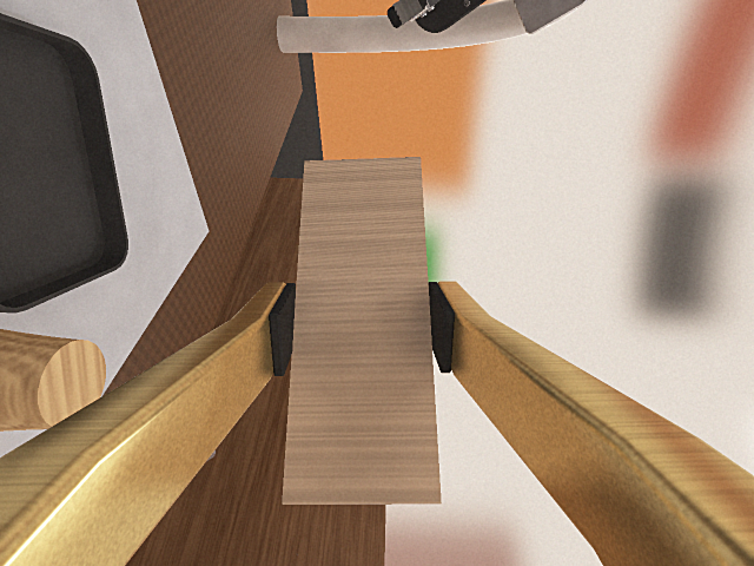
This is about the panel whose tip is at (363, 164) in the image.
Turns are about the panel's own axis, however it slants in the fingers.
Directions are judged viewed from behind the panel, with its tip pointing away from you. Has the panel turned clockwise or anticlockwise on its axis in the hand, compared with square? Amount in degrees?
anticlockwise, 4°
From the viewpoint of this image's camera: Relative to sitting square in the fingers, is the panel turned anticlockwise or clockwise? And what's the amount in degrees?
anticlockwise, 4°
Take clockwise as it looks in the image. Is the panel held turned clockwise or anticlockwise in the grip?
anticlockwise
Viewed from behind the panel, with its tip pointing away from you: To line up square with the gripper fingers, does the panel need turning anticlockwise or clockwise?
clockwise
